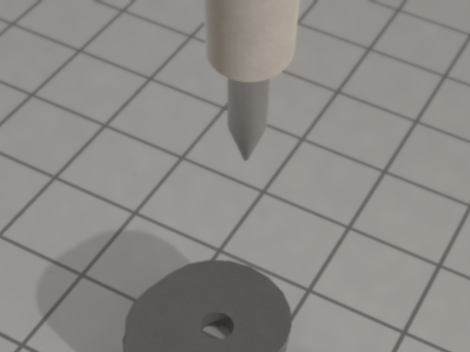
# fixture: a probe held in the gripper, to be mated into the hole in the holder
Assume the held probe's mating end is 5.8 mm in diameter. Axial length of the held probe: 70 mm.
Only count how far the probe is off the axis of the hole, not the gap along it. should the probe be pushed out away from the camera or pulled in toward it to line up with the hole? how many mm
pulled in toward the camera, 2.3 mm
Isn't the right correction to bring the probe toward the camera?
Yes
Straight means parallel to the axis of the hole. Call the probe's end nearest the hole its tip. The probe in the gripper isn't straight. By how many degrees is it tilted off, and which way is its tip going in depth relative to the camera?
13.3°, tip away from the camera
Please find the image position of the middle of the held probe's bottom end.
(246, 158)
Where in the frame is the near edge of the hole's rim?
(215, 338)
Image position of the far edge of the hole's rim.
(218, 312)
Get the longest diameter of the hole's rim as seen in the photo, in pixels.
34 px
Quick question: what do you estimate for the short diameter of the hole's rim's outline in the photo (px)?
27 px
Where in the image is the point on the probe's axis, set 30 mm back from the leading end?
(250, 16)
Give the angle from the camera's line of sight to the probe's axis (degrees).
35.3°
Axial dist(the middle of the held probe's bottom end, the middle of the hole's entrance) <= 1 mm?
No
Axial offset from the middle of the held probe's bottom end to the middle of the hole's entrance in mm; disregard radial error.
39.7 mm
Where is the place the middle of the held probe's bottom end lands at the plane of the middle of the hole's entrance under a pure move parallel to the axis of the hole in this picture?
(225, 316)
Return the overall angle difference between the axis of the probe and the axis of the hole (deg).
13.7°
